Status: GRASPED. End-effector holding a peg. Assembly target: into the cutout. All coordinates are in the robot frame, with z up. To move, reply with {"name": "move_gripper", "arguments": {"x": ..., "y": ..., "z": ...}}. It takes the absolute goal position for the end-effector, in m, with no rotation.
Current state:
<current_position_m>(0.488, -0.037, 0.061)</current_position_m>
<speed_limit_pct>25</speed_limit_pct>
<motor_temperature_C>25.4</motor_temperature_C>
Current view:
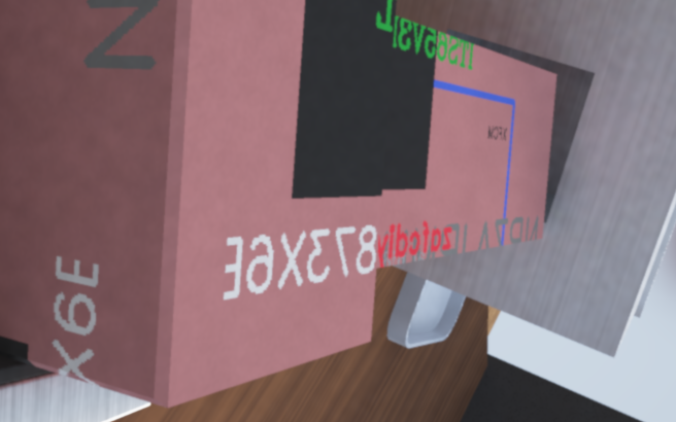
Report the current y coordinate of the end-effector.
-0.037 m
